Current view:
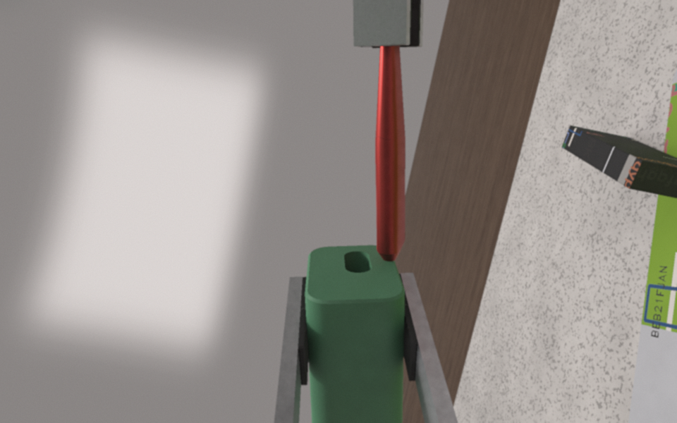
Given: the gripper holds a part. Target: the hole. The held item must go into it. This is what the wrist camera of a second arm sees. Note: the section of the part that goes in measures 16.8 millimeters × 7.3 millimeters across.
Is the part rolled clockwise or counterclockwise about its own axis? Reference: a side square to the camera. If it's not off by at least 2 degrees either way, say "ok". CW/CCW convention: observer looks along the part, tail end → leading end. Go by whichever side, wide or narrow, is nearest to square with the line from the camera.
Clockwise
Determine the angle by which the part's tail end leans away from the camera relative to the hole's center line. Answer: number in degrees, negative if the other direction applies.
-1
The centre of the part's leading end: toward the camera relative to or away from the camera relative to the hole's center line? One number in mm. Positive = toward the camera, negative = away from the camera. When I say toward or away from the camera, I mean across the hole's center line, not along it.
-4.5
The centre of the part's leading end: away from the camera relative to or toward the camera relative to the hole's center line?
Away
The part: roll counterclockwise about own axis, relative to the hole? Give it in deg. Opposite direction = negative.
-21
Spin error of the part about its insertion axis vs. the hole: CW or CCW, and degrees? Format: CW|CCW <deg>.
CW 21
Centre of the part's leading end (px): x=391, y=255
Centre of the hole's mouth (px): x=357, y=261
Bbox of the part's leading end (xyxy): [383, 249, 399, 261]
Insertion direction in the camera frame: [0.03, 0.95, 0.30]
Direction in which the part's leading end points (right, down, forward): [0.04, 0.95, 0.31]
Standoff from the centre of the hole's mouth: 0.2 mm
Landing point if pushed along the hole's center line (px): x=391, y=256
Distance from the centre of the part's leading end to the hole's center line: 12.3 mm
